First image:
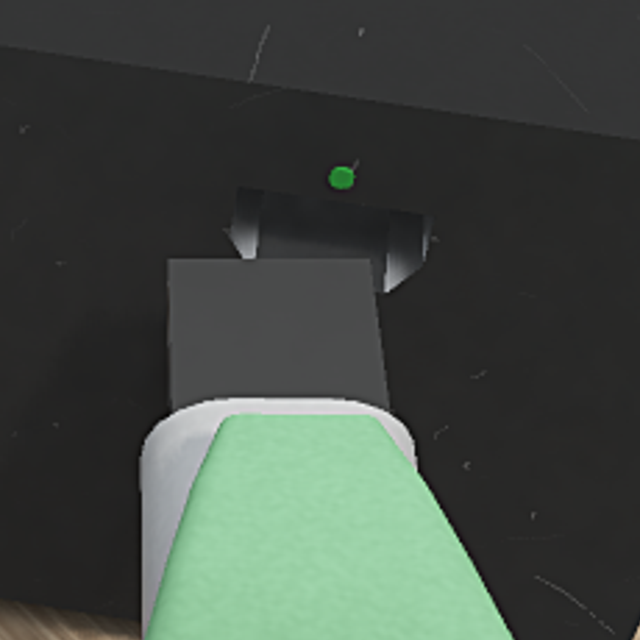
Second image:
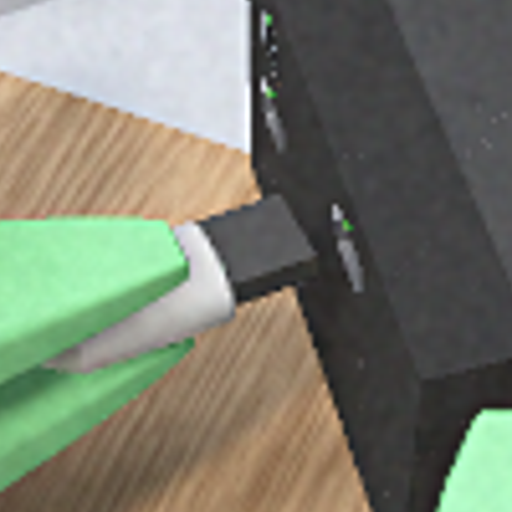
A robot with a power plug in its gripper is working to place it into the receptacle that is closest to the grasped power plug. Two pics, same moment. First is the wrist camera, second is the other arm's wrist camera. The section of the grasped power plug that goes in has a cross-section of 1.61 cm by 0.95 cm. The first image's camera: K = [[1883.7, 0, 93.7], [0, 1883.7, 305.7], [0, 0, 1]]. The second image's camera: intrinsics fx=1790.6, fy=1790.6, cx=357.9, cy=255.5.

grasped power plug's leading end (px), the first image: [265, 298]
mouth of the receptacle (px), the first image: [327, 243]
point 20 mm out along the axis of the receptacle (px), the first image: [310, 420]
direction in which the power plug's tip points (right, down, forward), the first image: [0.01, -0.72, 0.70]
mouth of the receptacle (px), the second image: [347, 251]
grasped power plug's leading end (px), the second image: [299, 240]
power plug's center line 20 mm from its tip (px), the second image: [195, 277]
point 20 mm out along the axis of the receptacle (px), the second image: [238, 276]
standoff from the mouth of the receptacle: 7.6 mm
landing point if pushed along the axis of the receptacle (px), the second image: [340, 231]
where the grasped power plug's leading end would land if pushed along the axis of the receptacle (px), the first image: [273, 234]
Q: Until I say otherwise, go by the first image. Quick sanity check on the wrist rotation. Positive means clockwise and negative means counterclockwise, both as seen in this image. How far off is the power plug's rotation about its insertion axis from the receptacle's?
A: -4.0°
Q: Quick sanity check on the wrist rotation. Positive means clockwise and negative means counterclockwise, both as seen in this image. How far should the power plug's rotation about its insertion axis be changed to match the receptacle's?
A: 4.0°
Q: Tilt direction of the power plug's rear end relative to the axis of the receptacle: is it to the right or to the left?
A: right
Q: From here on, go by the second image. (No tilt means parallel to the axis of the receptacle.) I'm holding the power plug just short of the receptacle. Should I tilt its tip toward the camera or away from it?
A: Toward the camera.
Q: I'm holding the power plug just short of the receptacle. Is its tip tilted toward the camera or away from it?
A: Away from the camera.
